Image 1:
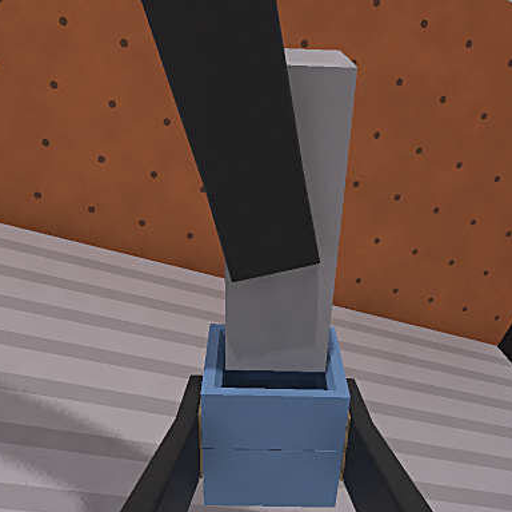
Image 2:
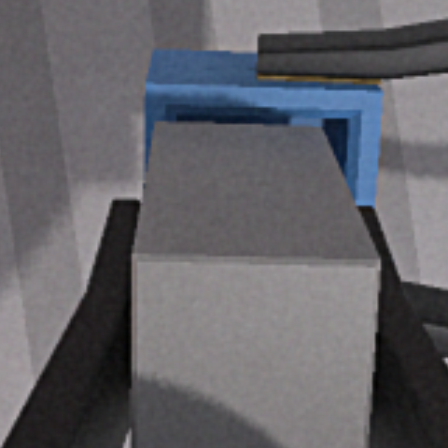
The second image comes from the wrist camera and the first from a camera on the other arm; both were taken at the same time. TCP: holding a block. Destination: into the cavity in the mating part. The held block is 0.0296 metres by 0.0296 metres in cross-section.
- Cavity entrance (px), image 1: (274, 357)
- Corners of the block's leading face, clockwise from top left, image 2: (159, 124), (316, 129), (309, 280), (156, 276)
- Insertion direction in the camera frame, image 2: [-0.04, -0.29, 0.96]
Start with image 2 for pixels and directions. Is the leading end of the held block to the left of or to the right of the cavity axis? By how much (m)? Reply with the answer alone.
Left, 0.0044 m
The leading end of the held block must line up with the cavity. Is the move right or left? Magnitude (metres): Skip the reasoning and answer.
Right, 0.0044 m
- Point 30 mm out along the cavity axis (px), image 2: (267, 251)
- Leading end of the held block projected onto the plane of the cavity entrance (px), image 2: (235, 202)
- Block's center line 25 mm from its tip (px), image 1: (277, 273)
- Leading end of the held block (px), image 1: (273, 347)
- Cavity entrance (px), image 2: (259, 203)
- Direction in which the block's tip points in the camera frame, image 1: [-0.04, 0.82, 0.57]
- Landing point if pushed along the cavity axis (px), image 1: (273, 350)
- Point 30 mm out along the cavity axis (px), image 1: (278, 265)
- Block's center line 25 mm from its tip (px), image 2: (239, 243)
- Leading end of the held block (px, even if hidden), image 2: (235, 203)
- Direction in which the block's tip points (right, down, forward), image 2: [-0.04, -0.29, 0.96]
